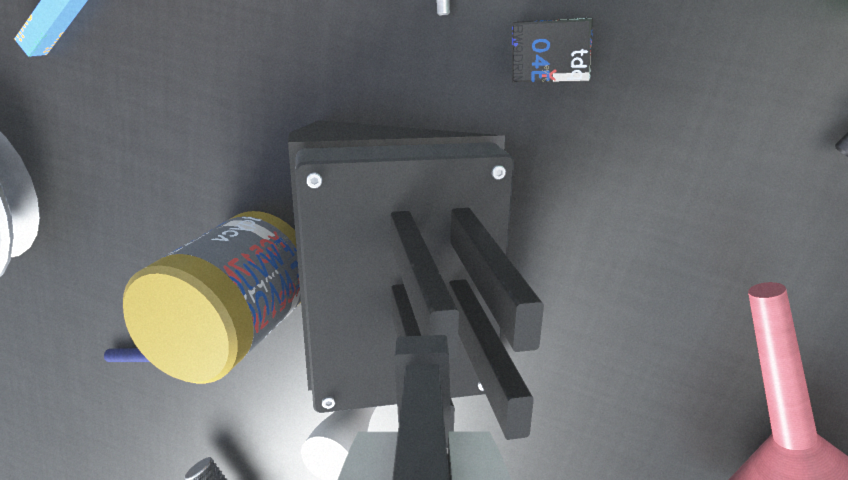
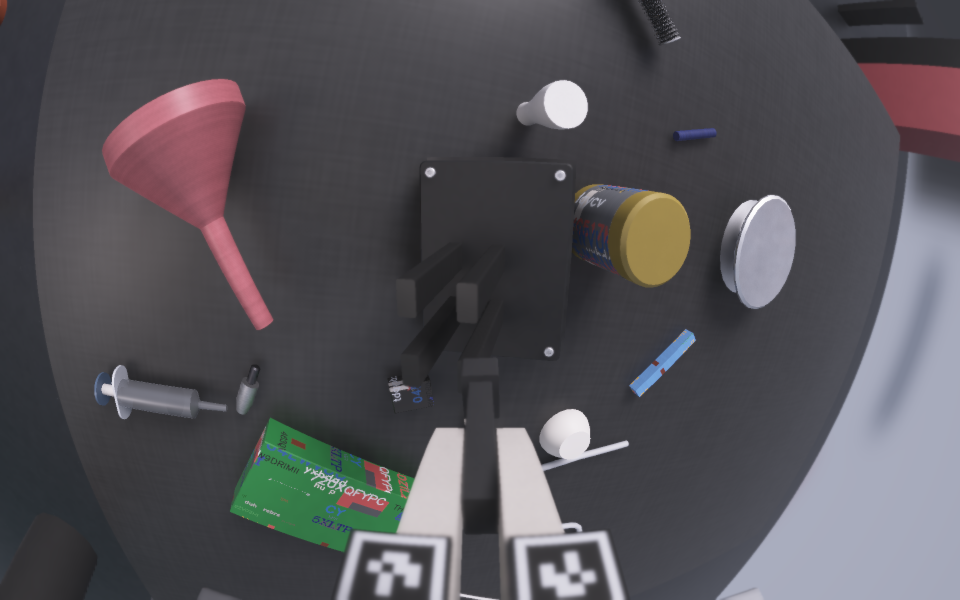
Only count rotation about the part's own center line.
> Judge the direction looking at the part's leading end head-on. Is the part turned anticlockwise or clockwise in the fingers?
clockwise
